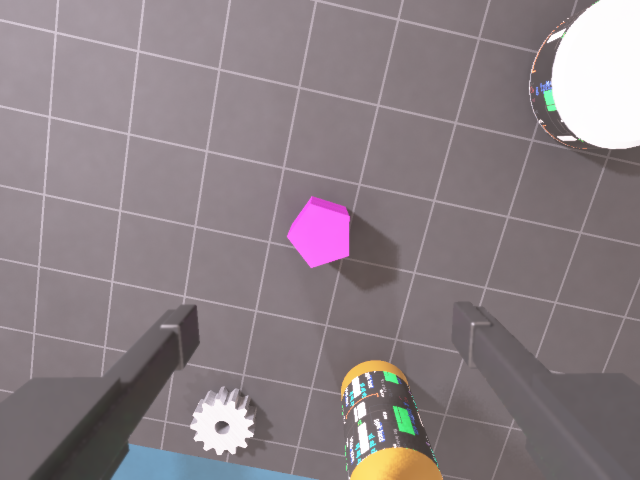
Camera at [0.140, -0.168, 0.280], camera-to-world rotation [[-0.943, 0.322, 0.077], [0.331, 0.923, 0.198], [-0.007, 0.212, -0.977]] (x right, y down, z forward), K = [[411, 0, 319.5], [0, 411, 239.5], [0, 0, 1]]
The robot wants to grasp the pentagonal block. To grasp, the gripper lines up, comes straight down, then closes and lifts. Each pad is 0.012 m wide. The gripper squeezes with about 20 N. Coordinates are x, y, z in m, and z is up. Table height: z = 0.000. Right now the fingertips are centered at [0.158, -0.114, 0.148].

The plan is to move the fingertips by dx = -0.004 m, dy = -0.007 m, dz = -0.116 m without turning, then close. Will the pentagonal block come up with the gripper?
Yes.
